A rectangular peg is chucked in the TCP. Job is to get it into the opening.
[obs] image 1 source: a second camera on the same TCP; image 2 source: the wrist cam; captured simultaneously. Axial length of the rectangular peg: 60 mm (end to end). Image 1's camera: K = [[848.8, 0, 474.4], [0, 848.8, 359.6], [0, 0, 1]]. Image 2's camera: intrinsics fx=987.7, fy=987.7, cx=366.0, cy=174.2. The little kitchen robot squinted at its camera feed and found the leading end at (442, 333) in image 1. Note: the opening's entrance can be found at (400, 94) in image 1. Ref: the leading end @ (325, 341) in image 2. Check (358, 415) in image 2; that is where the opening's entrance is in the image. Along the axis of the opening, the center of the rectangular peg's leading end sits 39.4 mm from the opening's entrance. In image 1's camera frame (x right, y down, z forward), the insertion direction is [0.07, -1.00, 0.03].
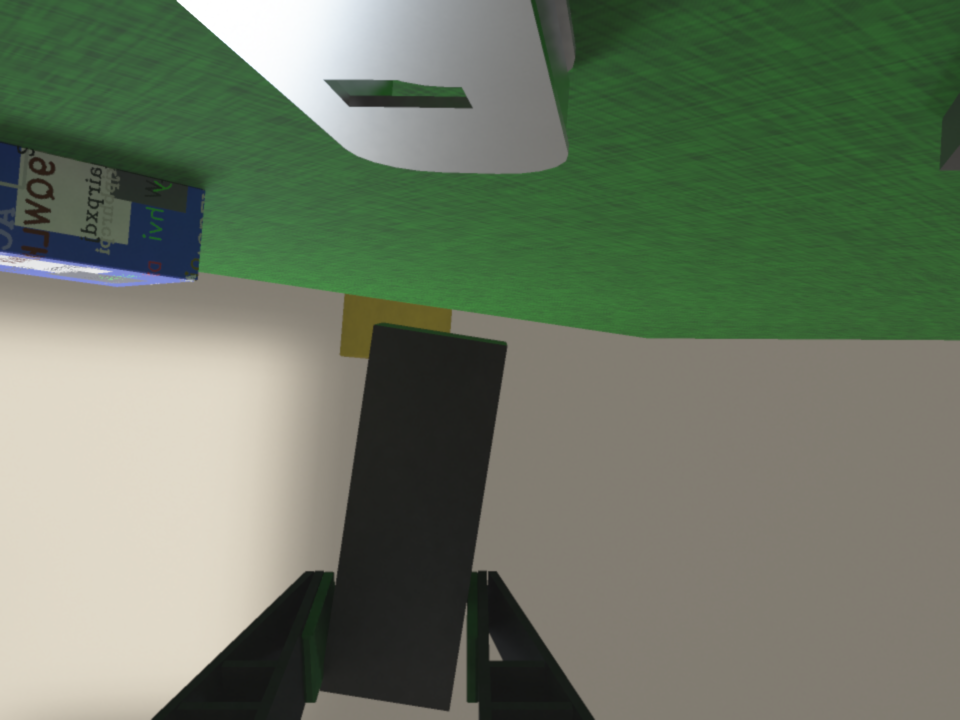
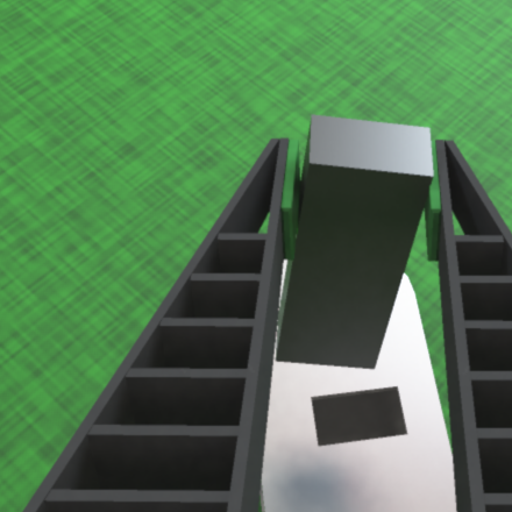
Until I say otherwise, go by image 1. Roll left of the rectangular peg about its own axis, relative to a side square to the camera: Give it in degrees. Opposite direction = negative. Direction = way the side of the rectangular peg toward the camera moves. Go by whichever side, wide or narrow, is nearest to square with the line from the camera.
+3
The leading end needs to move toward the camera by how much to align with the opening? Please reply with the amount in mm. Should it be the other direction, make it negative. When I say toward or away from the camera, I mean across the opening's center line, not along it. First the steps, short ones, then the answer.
Image 1: leading end at (442, 333), opening at (400, 94)
Image 2: leading end at (325, 341), opening at (358, 415)
Let g be the gap along the axis, d the offset away from image 1's camera, and s the offset to the right in image 1
s ≈ 10.0 mm
In image 1 it looks 36.6 mm out along the axis: 0.95 g + 0.32 d - 0.01 s = 36.6
In image 2 it looks 14.0 mm out along the axis: 0.42 g + 0.91 d - 0.07 s = 14.0
Solving: g = 39.3 mm, d = -2.0 mm
Answer: -2.0
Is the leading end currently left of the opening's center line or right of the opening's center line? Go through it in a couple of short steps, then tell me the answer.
Leading end at (442, 333), opening at (400, 94)
Gap along the axis ≈ 39.4 mm
Pushed straight in, it lands at (460, 96)
Its miss has a component of 60.2 px right
Scale that way ≈ 6.04 px/mm
Offset = 60.2 / 6.04 = 10.0 mm
Answer: Right
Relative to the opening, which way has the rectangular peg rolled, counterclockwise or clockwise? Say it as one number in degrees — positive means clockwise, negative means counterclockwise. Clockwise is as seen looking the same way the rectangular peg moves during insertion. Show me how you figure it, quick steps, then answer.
Across its leading end, its midline runs from (378, 323) to (506, 343)
Matched to the opening, that would run from (380, 323) to (506, 344)
So it's rolled about 10° clockwise
Answer: +10
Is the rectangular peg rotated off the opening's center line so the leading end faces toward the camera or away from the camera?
Toward
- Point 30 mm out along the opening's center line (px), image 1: (386, 273)
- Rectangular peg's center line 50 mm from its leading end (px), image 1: (397, 626)
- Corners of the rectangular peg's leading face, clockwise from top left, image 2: (278, 314), (373, 323), (374, 369), (275, 361)
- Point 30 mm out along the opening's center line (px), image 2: (368, 359)
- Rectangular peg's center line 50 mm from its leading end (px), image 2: (362, 184)
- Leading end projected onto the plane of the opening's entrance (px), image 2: (318, 418)
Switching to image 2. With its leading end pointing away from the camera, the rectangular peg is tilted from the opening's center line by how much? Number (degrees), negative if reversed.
-7
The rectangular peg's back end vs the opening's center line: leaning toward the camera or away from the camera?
Away
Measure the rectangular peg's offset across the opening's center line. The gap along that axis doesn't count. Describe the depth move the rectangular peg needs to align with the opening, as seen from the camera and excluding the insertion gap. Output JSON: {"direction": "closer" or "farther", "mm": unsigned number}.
{"direction": "farther", "mm": 2.2}
